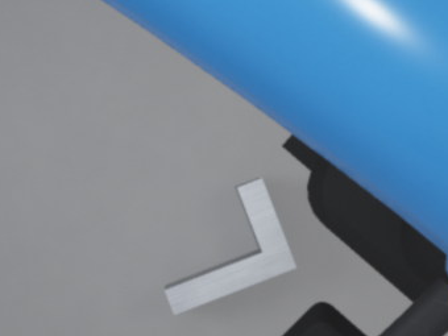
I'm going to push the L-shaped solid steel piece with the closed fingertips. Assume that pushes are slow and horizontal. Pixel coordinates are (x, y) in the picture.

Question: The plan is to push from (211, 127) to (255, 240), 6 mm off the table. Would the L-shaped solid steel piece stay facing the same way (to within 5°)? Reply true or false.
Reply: false
